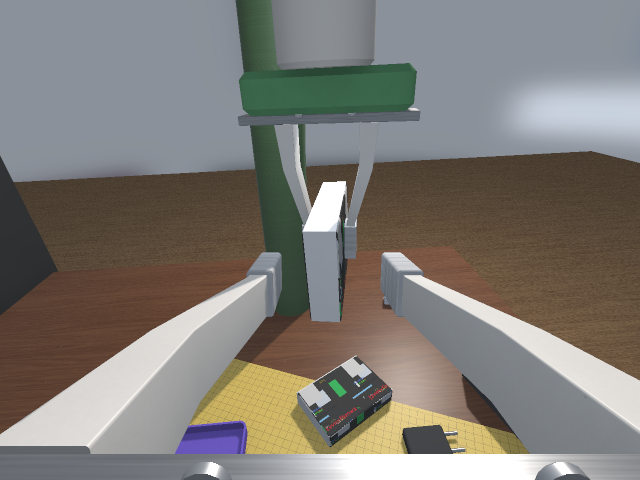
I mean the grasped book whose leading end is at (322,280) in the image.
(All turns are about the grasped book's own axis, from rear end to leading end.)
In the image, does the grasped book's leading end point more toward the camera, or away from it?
Toward

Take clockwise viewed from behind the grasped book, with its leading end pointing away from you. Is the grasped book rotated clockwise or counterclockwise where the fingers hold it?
Clockwise
